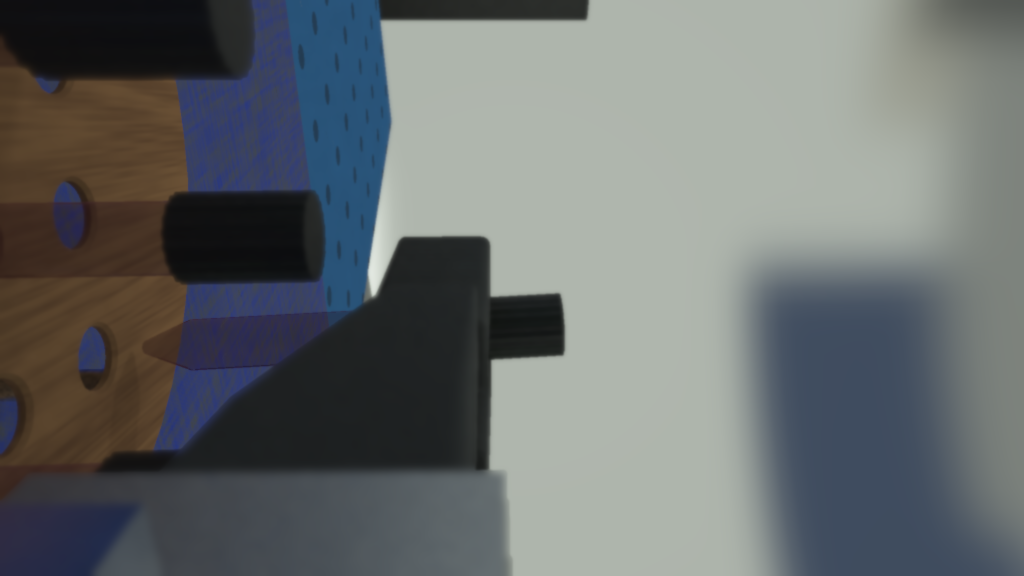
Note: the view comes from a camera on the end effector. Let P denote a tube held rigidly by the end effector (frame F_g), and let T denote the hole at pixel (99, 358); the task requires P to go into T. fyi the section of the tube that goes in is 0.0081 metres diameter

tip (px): x=145, y=347
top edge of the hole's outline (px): x=99, y=326
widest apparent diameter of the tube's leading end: 13 px
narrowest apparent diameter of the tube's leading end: 6 px
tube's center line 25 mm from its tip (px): x=305, y=338
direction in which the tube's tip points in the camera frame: [-1.00, 0.05, -0.04]
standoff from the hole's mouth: 1.9 mm
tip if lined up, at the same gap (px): x=113, y=358
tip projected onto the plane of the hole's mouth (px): x=132, y=347
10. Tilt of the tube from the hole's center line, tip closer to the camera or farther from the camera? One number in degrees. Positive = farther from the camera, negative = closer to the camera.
1
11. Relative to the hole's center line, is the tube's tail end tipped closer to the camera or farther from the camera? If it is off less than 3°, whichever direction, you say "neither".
neither
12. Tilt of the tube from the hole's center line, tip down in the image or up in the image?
down
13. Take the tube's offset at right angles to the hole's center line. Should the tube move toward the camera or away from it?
toward
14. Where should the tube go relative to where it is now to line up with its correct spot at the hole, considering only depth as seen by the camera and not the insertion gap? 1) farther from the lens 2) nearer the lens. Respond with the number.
2
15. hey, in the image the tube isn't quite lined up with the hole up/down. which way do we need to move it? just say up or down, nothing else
down
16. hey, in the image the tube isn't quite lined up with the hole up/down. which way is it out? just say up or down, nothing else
up
